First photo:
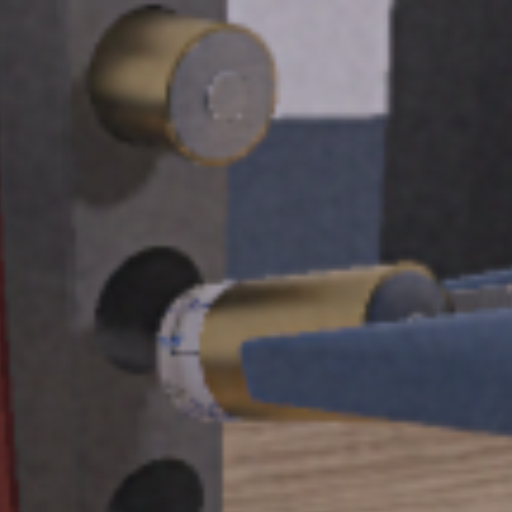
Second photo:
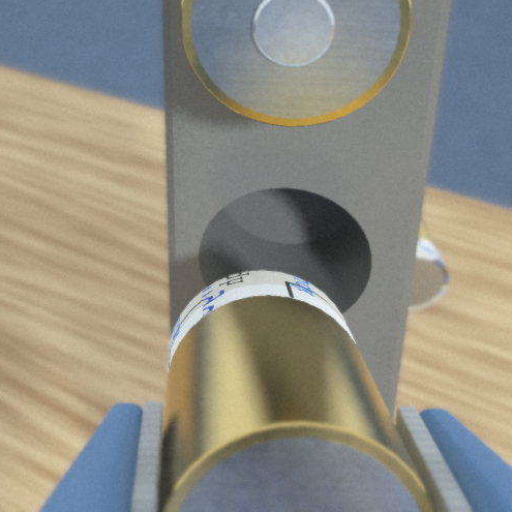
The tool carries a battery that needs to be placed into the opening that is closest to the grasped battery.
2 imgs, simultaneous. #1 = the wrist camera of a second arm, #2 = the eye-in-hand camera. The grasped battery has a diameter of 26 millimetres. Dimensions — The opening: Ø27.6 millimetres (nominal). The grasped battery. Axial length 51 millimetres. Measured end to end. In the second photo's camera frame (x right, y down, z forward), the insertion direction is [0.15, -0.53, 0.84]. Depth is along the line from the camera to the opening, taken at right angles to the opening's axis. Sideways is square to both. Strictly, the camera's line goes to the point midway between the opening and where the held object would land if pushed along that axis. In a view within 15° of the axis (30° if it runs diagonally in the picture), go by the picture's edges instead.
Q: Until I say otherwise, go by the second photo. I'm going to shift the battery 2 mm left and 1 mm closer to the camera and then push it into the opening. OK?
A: No. That move goes the wrong way. Swing the battery's tail end 6° left and 20° farther from the camera, pivoting on its tip. Shift the battery 2 mm right and 1 mm closer to the camera. Then guide it straight in.
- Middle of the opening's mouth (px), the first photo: (151, 310)
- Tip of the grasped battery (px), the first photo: (209, 353)
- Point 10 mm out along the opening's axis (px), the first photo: (179, 325)
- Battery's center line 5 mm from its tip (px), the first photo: (227, 352)
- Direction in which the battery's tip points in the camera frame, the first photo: [-0.64, 0.05, 0.76]
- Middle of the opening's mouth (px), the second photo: (283, 262)
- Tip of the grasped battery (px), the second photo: (260, 358)
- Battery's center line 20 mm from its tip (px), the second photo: (271, 418)
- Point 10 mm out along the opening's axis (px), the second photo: (281, 299)
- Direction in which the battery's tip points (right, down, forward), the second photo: [0.03, -0.22, 0.98]
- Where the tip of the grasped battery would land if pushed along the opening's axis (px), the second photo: (269, 265)
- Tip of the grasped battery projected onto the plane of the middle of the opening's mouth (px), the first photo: (141, 317)
